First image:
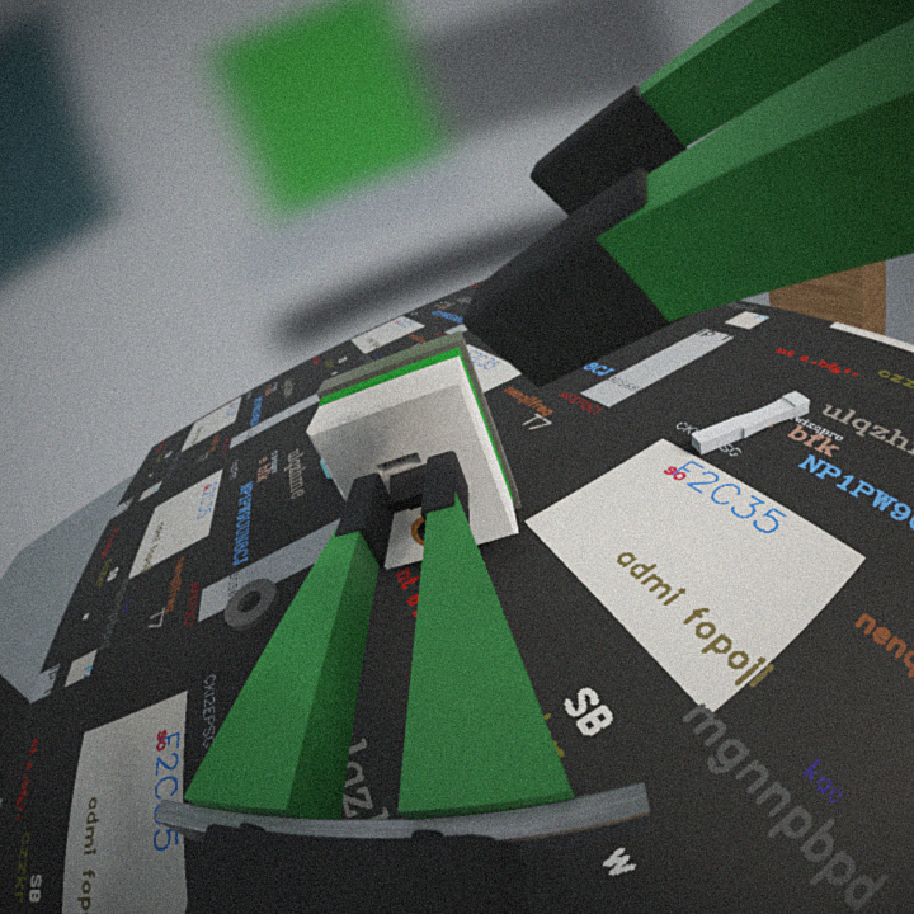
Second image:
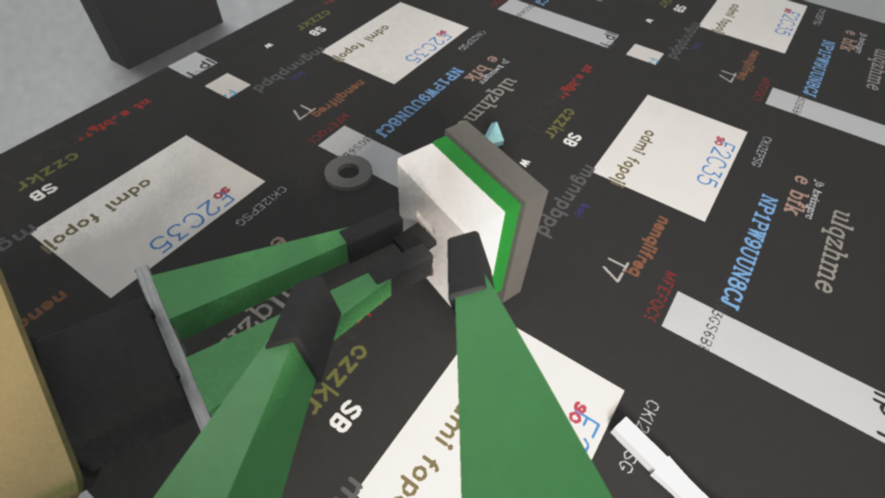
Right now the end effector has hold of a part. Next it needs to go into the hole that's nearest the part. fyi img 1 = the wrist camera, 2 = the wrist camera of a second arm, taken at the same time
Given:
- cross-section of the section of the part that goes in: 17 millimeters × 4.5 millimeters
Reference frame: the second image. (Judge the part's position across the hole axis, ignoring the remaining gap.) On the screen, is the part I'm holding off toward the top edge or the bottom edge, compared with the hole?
bottom
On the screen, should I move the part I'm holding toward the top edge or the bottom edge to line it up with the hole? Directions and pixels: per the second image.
top
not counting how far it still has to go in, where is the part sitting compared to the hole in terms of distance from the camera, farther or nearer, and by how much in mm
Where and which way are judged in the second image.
farther, 2.2 mm
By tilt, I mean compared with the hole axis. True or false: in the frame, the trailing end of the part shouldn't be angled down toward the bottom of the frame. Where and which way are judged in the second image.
True
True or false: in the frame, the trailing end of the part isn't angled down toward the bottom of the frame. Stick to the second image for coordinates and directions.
False
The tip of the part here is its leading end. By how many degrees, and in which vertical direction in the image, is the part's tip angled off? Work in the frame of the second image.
6° up
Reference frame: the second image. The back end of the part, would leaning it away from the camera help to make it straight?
No
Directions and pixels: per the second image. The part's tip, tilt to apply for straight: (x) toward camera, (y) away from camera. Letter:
y
